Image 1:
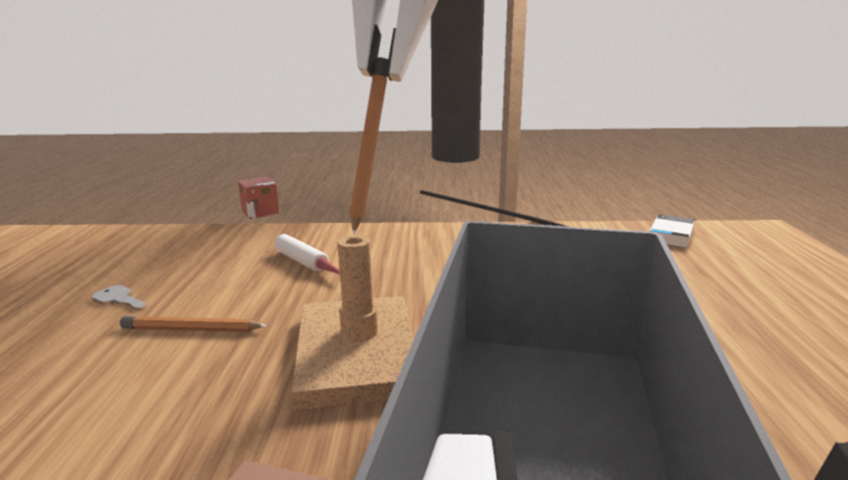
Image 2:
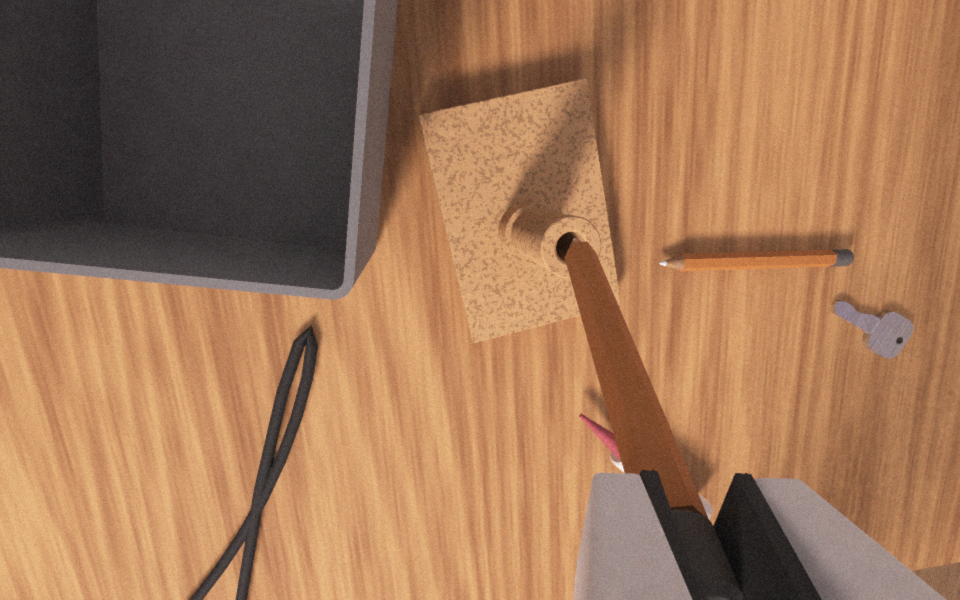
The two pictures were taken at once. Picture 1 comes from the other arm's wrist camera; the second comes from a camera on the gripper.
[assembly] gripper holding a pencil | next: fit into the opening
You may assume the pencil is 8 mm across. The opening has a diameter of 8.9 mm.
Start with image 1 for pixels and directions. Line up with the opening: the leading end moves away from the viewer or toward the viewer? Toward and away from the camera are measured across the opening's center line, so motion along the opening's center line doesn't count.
Away
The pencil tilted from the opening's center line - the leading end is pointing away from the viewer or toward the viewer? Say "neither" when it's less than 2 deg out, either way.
Toward
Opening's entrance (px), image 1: (353, 240)
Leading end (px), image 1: (353, 234)
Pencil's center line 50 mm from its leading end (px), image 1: (368, 143)
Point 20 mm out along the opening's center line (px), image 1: (351, 206)
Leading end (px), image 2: (574, 239)
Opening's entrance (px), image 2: (571, 247)
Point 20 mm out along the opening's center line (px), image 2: (598, 257)
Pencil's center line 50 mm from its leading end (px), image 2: (612, 347)
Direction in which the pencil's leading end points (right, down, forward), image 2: [0.04, -0.51, 0.86]
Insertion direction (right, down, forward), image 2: [-0.14, -0.23, 0.96]
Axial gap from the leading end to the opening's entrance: 4.6 mm
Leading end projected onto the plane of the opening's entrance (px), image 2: (569, 237)
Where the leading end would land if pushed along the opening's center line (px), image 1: (353, 242)
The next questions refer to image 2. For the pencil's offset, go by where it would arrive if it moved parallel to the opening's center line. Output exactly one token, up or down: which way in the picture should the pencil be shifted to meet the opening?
down
